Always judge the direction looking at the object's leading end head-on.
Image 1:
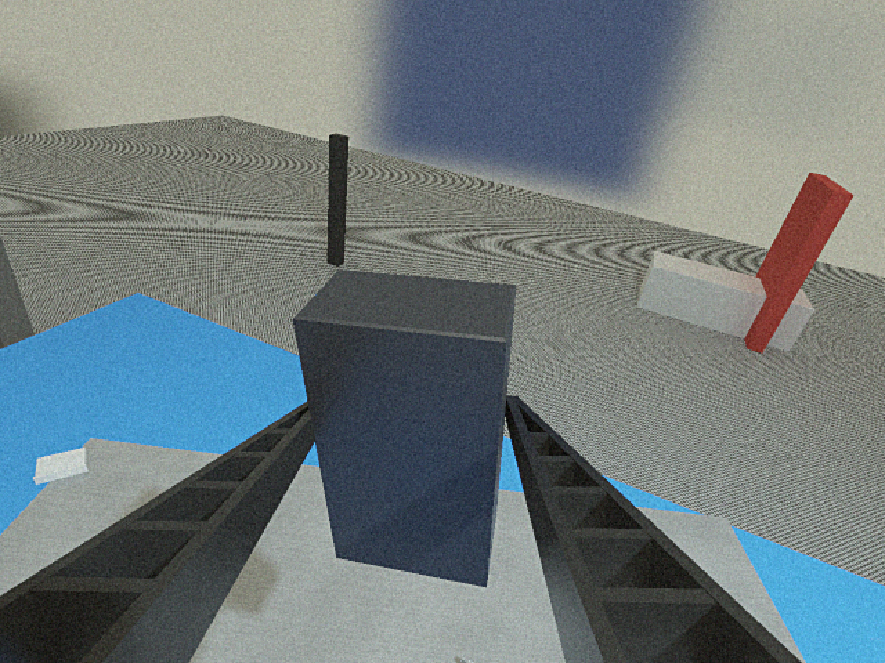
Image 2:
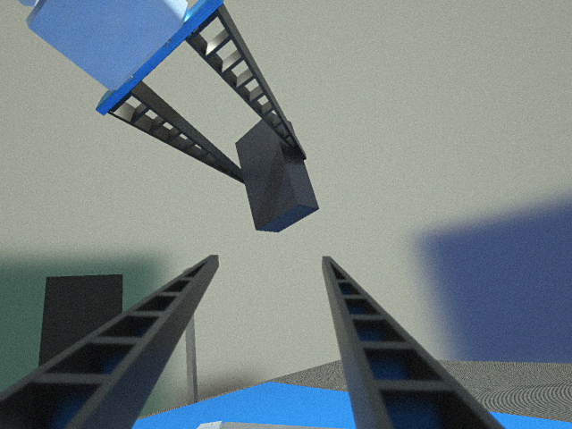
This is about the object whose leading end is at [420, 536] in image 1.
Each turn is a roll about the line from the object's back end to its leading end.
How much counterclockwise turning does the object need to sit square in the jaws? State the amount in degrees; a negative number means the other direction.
-10.5
